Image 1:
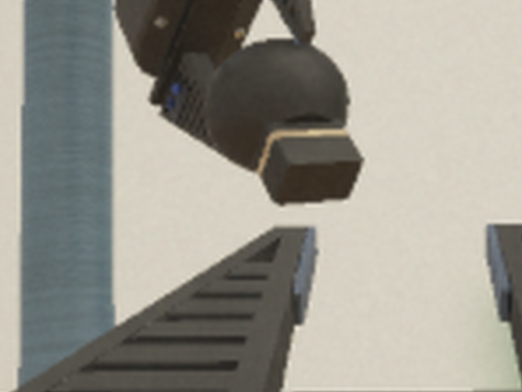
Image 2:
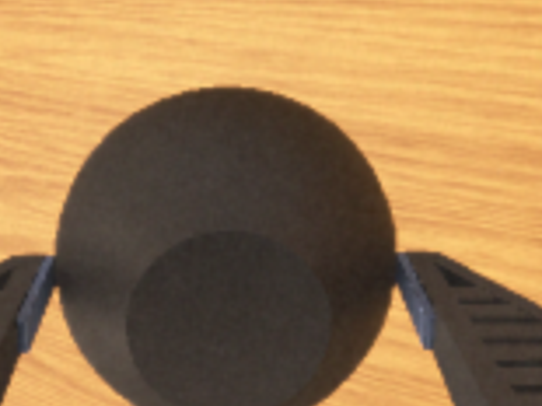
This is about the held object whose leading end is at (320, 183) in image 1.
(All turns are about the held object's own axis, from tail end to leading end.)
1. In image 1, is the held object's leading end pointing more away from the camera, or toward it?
toward
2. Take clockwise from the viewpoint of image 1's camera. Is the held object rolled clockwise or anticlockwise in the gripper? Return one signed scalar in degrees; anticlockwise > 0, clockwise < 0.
8
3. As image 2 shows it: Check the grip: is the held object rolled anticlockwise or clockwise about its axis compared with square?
clockwise
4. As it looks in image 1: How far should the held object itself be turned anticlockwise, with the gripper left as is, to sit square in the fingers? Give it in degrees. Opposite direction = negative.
-8
